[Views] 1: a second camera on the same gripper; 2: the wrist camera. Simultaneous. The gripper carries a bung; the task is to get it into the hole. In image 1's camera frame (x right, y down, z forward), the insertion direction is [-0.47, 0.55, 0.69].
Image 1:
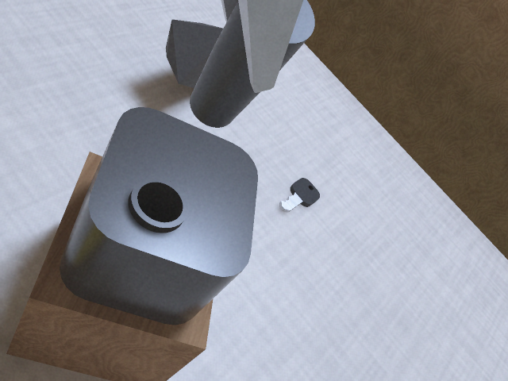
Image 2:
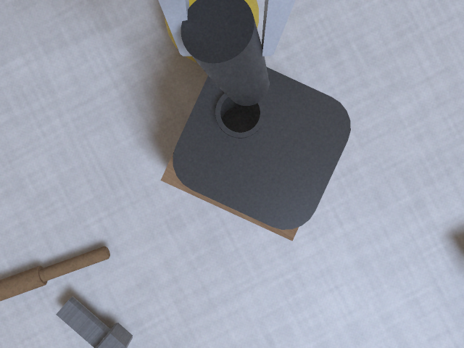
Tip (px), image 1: (212, 106)
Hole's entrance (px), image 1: (160, 201)
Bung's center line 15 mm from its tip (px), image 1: (236, 72)
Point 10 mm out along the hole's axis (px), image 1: (172, 183)
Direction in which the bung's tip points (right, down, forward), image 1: [-0.40, 0.36, 0.84]
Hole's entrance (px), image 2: (240, 112)
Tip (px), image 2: (247, 84)
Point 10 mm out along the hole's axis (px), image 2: (241, 108)
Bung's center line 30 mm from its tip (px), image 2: (223, 39)
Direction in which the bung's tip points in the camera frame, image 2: [0.21, 0.13, 0.97]
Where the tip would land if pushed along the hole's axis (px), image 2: (242, 107)
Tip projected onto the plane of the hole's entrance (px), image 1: (153, 199)
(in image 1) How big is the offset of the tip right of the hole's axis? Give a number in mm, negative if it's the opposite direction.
-2.0
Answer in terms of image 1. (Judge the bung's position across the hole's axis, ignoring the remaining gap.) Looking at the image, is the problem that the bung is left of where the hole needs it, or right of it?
It's left of it.
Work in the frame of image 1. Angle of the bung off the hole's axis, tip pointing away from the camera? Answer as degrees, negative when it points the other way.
14.3
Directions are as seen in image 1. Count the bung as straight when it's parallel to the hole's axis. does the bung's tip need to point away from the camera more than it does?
no
